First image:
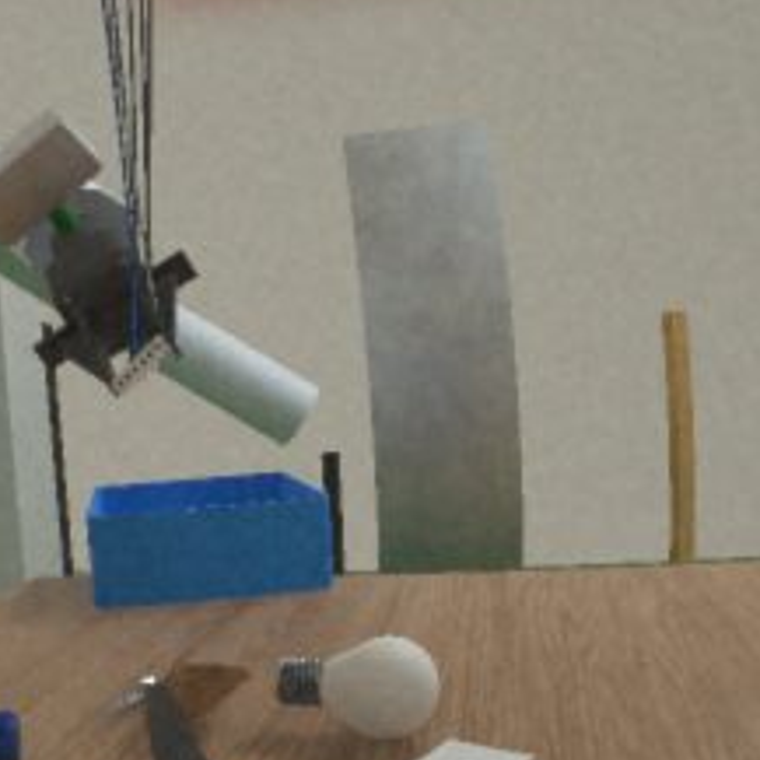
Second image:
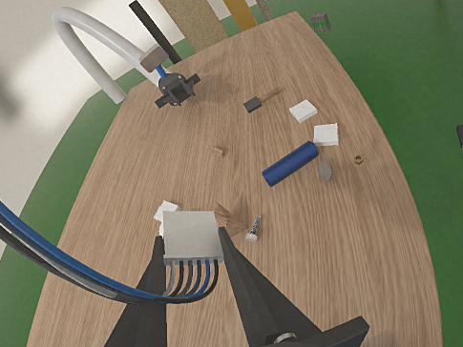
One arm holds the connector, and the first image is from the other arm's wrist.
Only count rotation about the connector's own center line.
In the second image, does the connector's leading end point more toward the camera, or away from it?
Away
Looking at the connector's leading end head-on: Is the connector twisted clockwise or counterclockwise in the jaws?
Counterclockwise
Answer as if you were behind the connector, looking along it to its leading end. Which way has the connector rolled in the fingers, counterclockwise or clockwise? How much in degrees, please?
Clockwise, 13°
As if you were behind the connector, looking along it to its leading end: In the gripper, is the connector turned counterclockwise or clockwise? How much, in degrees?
Clockwise, 13°
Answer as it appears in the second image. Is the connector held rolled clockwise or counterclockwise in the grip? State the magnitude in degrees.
Clockwise, 13°
